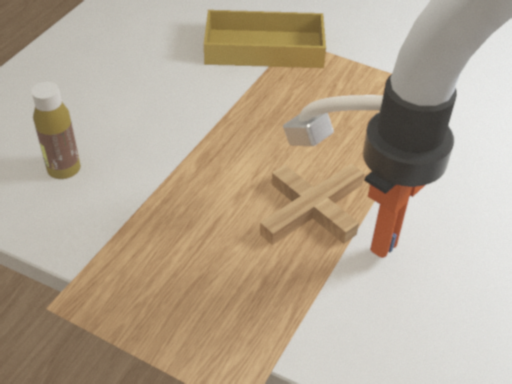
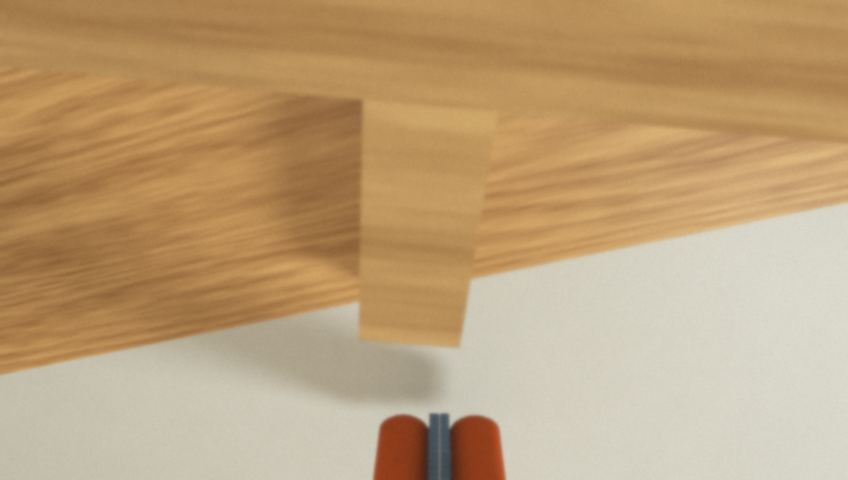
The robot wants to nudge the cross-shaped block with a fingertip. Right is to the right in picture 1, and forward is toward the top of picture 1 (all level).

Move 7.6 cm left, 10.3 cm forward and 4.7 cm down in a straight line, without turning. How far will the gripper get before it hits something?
About 2.8 cm
